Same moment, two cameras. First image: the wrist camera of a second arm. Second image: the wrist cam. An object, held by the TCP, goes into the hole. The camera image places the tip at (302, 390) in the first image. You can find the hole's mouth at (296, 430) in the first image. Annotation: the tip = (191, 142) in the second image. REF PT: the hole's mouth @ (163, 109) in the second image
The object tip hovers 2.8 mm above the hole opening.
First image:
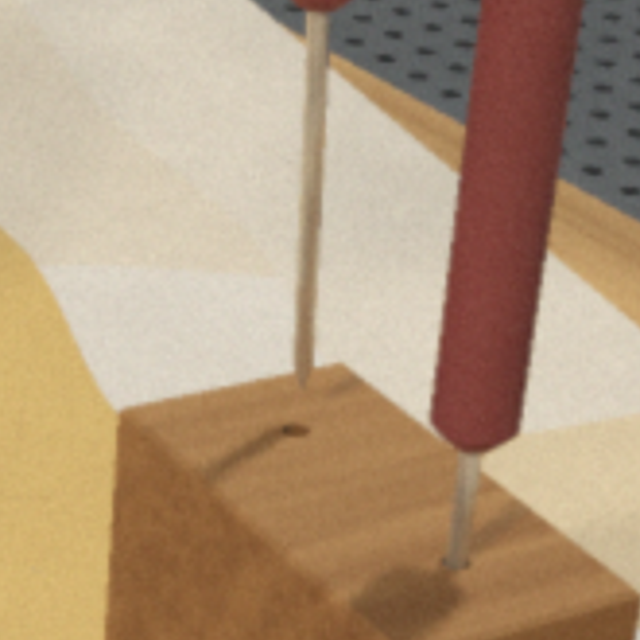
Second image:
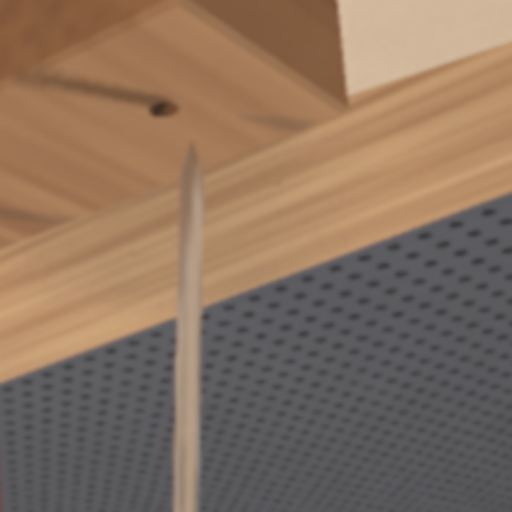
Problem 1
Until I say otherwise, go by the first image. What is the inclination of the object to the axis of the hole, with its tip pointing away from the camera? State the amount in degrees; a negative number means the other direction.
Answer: 5

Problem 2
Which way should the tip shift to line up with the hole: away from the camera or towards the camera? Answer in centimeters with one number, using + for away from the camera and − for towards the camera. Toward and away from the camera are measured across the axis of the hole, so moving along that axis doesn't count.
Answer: -0.19

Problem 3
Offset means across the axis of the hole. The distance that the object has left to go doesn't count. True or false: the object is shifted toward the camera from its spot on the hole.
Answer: False

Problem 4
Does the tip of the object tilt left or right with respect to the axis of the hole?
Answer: Right

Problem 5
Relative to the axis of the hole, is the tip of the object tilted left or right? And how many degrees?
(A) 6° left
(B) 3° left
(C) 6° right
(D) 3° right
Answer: D
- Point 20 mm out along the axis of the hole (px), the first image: (318, 206)
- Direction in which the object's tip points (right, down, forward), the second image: [0.03, -0.97, 0.22]
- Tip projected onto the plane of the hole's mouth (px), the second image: (189, 108)
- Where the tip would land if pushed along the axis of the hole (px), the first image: (299, 420)
